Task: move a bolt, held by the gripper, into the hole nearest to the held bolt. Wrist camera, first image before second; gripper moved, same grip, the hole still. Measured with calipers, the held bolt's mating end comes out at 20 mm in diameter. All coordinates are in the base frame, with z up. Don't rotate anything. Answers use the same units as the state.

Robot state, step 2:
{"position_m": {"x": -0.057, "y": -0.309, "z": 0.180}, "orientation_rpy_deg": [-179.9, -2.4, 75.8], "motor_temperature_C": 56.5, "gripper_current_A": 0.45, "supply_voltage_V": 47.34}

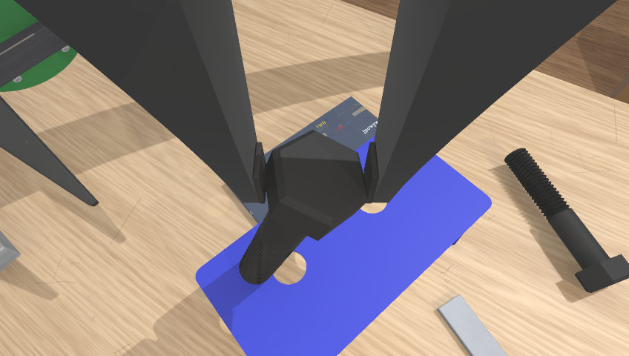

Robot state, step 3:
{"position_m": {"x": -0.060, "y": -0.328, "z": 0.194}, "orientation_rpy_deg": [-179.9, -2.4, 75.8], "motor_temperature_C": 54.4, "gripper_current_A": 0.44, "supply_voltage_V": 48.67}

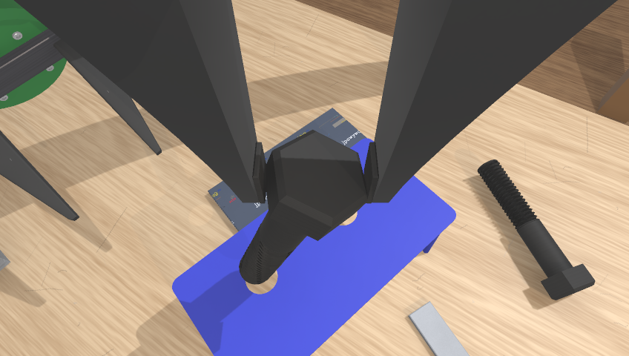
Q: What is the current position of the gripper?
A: {"x": -0.060, "y": -0.328, "z": 0.194}

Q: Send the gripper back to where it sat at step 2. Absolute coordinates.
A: {"x": -0.057, "y": -0.309, "z": 0.180}
